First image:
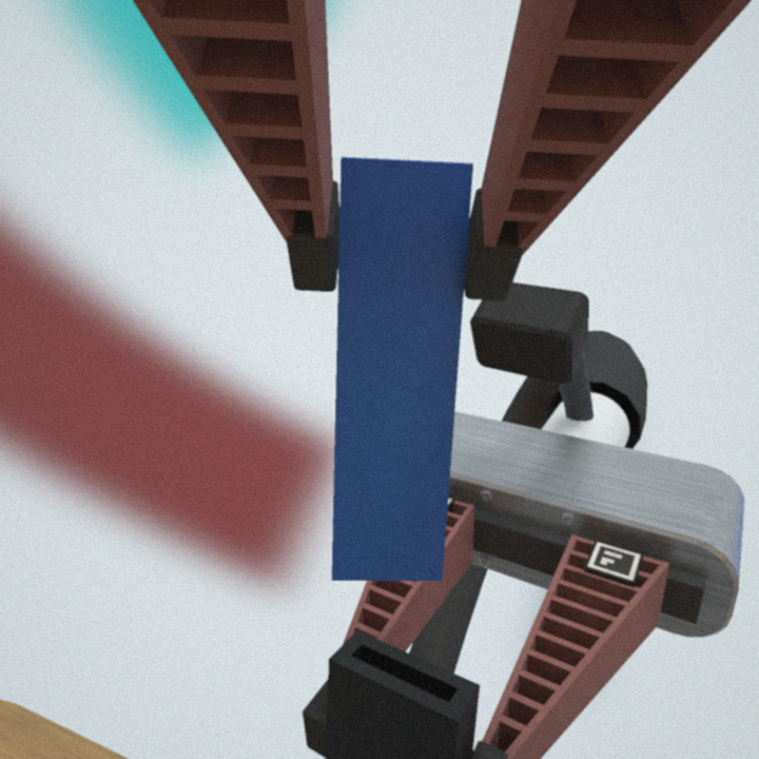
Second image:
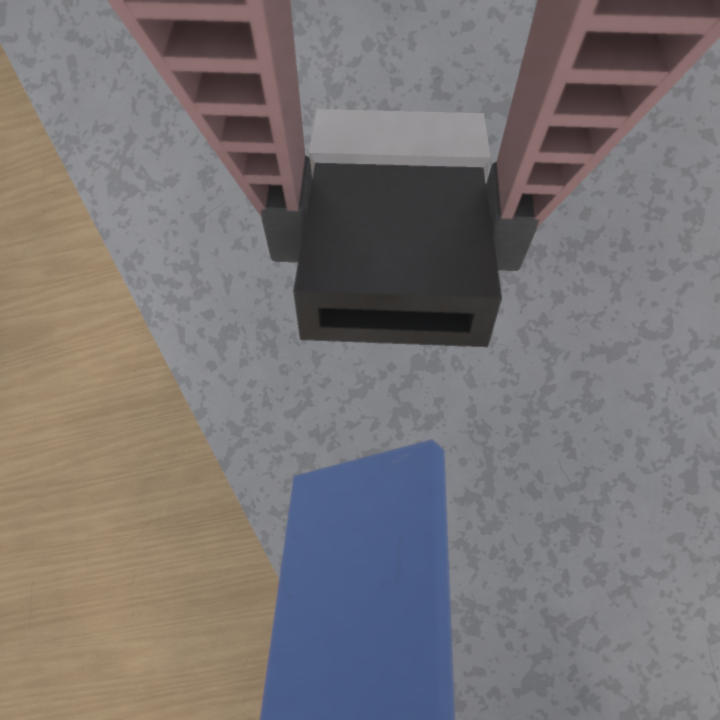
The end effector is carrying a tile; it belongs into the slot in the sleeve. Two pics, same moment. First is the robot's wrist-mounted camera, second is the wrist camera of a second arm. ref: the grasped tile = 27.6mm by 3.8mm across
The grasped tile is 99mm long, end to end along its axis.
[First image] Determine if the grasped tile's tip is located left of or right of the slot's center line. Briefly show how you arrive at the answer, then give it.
Tip at [386, 576], slot at [402, 671]
Gap along the axis ≈ 28.6 mm
Pushed straight in, it lands at [381, 672]
Its miss has a component of 21.5 px left
Scale that way ≈ 3.79 px/mm
Offset = 21.5 / 3.79 = 5.7 mm
=> Left
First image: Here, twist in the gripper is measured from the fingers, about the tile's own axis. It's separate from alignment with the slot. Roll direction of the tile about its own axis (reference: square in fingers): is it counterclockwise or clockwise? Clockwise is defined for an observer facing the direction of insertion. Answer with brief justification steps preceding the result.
Across its tip, its midline runs from [331, 576] to [440, 577]
Square in the fingers, that would run from [331, 574] to [441, 579]
So it's rolled about 4° counterclockwise
=> Counterclockwise
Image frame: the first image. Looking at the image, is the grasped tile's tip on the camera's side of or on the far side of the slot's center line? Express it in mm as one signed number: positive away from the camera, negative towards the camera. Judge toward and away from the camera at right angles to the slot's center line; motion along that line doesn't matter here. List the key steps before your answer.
The first image: tip at [386, 576], slot at [402, 671]
The second image: tip at [364, 462], slot at [395, 320]
Let g be the gap along the axis, d the offset away from the first image's camera, and s the offset to the right in the first image
s ≈ -5.7 mm
In the first image it looks 20.9 mm out along the axis: 0.76 g + 0.65 d + 0.01 s = 20.9
In the second image it looks 23.7 mm out along the axis: 0.75 g - 0.6 d - 0.28 s = 23.7
Solving: g = 28.6 mm, d = -1.1 mm
=> -1.1
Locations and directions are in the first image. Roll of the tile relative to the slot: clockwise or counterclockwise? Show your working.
Across its tip, its midline runs from [331, 576] to [440, 577]
Matched to the slot, that would run from [341, 559] to [436, 595]
So it's rolled about 34° counterclockwise
=> Counterclockwise
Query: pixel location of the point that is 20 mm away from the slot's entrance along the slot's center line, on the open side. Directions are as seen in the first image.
[407, 605]
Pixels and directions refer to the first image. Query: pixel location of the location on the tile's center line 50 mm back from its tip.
[395, 384]
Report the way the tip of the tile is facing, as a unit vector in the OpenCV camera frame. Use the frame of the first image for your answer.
[-0.04, 0.97, 0.25]
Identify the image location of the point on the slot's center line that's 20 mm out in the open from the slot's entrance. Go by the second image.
[393, 408]
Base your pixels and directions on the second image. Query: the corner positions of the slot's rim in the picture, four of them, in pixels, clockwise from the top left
[317, 307], [474, 313], [469, 332], [319, 327]
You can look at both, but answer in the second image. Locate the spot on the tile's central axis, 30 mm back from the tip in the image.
[353, 666]
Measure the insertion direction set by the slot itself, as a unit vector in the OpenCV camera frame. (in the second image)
[0.05, -0.79, 0.61]
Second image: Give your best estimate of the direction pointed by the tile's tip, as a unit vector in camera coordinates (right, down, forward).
[0.06, -0.80, 0.60]
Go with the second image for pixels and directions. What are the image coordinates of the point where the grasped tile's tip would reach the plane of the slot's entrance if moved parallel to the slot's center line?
[371, 331]
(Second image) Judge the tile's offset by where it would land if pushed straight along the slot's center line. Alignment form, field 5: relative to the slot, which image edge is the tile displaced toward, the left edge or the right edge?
Left edge
